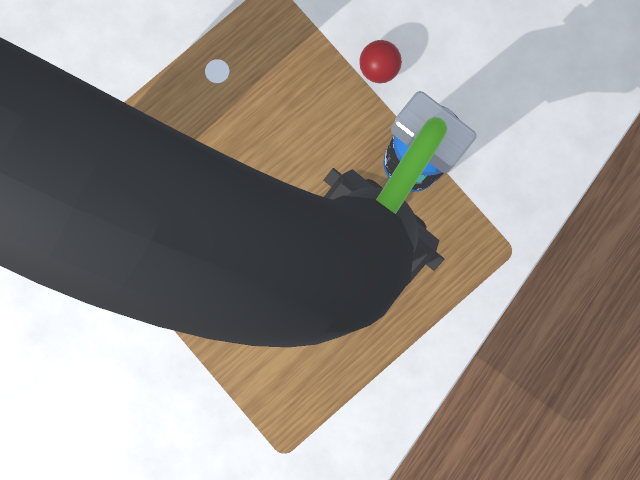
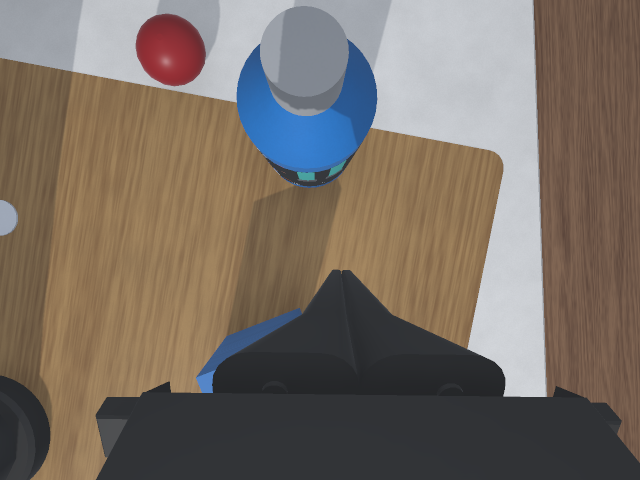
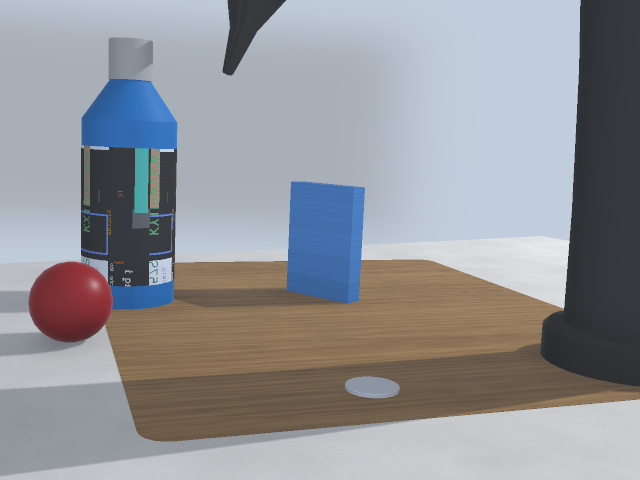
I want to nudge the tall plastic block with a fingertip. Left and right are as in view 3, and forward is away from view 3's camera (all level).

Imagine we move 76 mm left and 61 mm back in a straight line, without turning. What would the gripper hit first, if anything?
The bottle
